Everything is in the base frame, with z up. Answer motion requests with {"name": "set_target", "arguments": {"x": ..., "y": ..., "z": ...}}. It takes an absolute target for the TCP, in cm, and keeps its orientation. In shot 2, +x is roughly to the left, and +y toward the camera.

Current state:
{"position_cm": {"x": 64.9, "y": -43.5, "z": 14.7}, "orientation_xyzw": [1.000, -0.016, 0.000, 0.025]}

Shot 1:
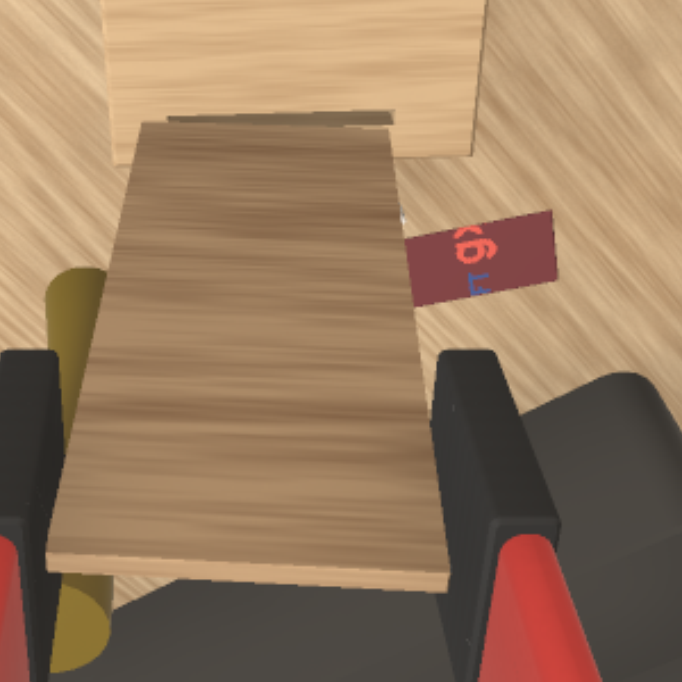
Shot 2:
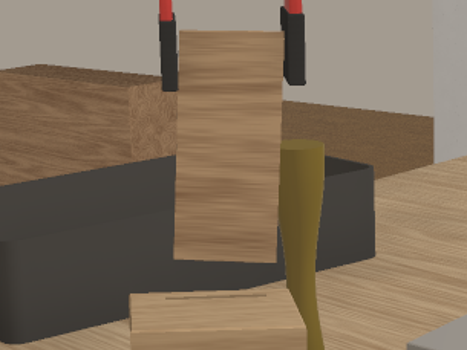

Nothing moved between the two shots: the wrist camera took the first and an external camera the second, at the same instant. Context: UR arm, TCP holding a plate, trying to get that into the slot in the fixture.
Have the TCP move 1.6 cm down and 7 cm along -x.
{"name": "set_target", "arguments": {"x": 57.9, "y": -43.5, "z": 13.1}}
